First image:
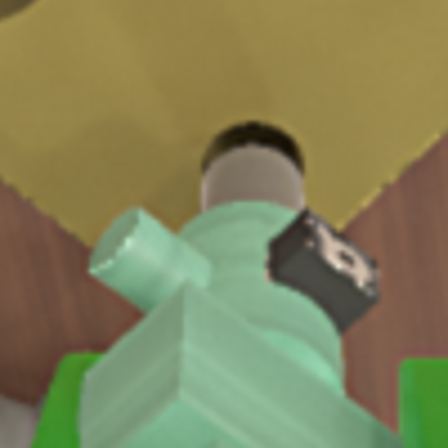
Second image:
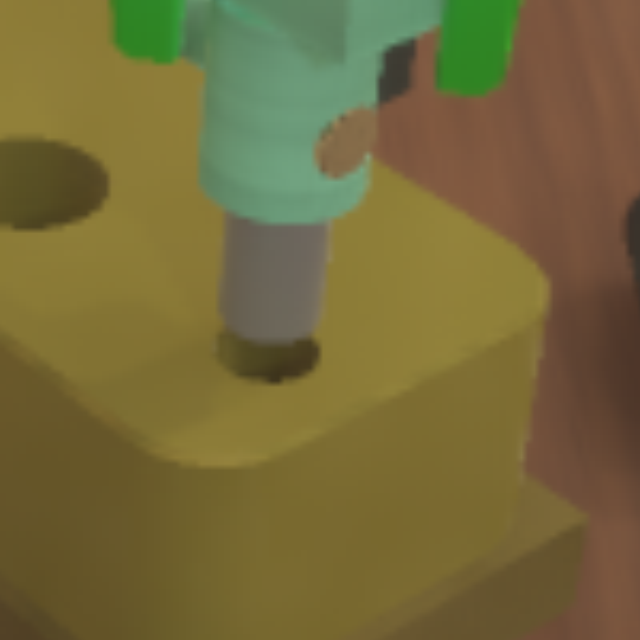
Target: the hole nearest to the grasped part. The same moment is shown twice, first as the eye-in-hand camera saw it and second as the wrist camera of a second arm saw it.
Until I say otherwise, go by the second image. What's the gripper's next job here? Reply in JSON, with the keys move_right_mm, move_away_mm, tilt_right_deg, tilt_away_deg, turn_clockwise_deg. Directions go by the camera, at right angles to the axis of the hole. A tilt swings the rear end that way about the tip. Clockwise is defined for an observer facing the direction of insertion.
{"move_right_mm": 0.0, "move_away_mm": 0.0, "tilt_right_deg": 0, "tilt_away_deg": 0, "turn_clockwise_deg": 0}
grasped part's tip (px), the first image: (252, 188)
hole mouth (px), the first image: (253, 166)
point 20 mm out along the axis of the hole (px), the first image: (250, 305)
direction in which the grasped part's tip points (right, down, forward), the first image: [0.03, -0.46, 0.89]
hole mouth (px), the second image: (266, 349)
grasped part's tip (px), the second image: (269, 313)
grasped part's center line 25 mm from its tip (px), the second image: (294, 33)
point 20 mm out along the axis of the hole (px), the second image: (285, 132)
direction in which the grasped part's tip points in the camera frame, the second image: [-0.02, 0.85, 0.53]
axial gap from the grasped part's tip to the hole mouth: 3.5 mm
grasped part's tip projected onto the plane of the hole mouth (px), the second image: (266, 349)
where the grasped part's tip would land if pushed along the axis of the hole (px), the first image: (253, 166)
